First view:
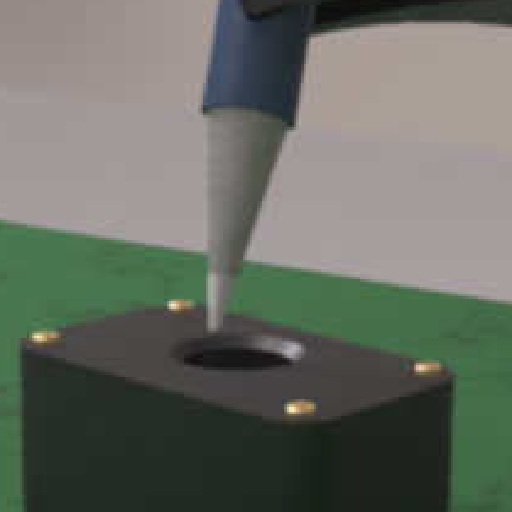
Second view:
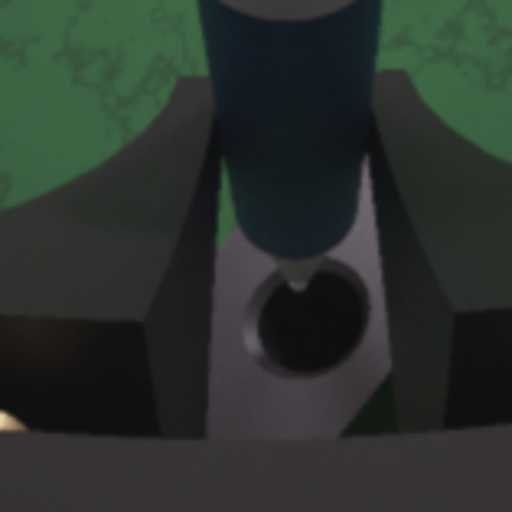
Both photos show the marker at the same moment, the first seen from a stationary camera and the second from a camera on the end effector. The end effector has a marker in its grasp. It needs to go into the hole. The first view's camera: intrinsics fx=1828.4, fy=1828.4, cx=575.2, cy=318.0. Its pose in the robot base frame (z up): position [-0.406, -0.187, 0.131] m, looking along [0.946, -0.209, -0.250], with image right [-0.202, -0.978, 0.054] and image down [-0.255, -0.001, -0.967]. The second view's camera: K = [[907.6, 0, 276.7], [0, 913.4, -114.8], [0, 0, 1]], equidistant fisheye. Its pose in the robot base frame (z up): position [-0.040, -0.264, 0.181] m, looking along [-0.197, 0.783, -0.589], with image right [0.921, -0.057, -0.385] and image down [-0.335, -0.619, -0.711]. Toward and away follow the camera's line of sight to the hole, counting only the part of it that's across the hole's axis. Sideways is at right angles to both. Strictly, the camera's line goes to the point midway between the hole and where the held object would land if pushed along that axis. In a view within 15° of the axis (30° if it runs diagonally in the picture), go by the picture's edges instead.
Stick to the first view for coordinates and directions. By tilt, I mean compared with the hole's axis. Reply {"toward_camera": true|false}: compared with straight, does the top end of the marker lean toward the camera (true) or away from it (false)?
{"toward_camera": false}
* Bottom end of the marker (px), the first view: [214, 330]
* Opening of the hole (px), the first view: [238, 352]
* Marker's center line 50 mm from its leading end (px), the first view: [258, 57]
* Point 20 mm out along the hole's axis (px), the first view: [238, 242]
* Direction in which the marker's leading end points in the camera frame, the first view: [-0.13, 0.98, -0.13]
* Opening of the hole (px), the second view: [305, 316]
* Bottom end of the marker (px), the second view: [298, 286]
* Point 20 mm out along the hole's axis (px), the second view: [259, 270]
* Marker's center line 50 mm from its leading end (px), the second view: [295, 167]
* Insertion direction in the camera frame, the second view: [0.38, 0.71, 0.59]
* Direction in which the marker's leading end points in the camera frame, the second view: [0.03, 0.68, 0.74]
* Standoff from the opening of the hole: 0.4 cm
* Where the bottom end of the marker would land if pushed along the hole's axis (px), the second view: [306, 294]
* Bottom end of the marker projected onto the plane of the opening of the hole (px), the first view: [214, 351]

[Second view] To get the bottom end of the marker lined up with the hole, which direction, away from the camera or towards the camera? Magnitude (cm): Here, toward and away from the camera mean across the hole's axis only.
Towards, 0.3 cm

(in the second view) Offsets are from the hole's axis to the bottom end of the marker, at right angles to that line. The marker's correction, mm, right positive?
-3 mm

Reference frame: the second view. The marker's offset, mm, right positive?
3 mm
